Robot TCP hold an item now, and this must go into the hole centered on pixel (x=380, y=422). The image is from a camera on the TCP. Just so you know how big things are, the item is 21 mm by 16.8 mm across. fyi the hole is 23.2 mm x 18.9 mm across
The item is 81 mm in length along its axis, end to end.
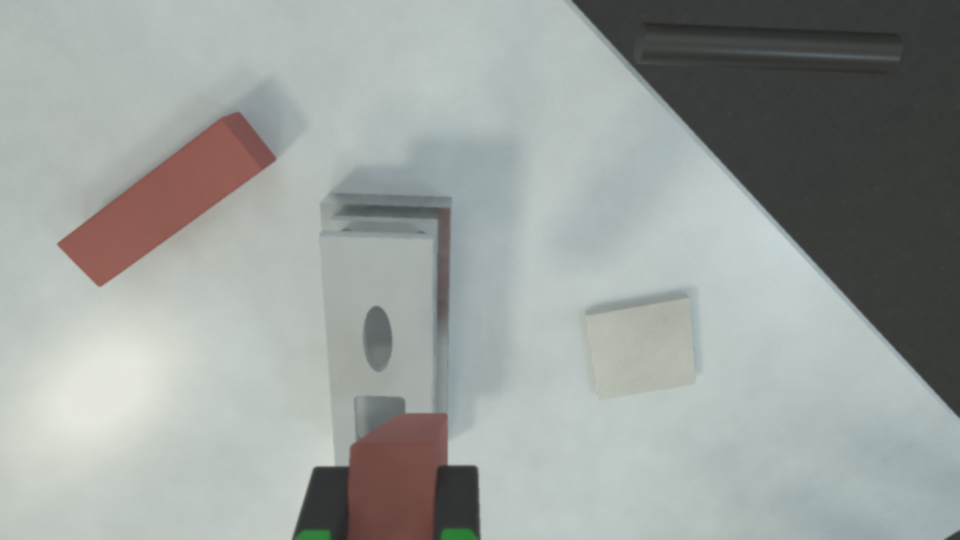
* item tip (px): (422, 446)
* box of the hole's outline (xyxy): [353, 395, 405, 448]
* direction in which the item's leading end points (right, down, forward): [-0.01, 0.16, 0.99]
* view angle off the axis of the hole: 38 degrees
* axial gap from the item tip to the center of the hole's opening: 0.0251 m
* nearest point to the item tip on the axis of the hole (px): (368, 468)
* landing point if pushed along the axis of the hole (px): (428, 401)
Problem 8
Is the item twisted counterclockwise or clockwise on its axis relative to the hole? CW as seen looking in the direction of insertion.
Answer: counterclockwise
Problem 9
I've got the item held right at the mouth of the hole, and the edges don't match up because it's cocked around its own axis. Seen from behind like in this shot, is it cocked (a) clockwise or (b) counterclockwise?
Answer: b
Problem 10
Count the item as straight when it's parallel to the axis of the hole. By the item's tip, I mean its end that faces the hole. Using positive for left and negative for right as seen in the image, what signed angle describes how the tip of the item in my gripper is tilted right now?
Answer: -5°
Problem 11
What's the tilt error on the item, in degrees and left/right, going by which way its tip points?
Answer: 5° right
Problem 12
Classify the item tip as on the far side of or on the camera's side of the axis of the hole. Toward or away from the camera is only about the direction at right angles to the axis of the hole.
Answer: camera's side
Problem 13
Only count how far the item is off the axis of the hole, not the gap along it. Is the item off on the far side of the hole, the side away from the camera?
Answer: No
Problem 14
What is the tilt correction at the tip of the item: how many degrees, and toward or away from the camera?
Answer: 31° toward the camera
